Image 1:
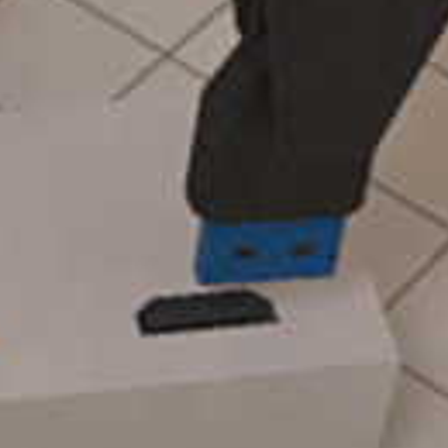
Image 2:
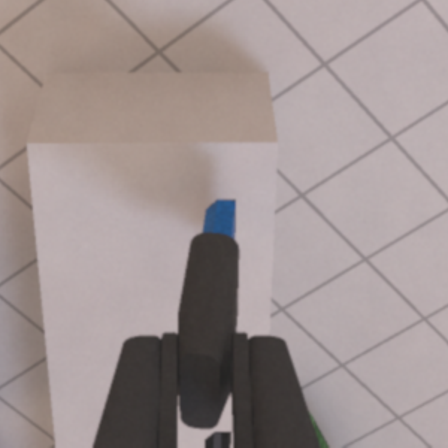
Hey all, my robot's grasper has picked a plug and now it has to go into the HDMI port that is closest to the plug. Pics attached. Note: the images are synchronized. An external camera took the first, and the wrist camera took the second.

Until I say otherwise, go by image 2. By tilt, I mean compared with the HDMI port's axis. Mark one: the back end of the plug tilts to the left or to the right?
left

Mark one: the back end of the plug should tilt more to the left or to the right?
right

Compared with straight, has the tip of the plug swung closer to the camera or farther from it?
farther

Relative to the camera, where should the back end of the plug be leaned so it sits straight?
Away from the camera

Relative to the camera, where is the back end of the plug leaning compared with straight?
Toward the camera

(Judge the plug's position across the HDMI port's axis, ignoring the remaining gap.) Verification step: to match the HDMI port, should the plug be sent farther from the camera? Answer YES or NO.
YES

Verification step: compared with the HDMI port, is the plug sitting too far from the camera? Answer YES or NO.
NO
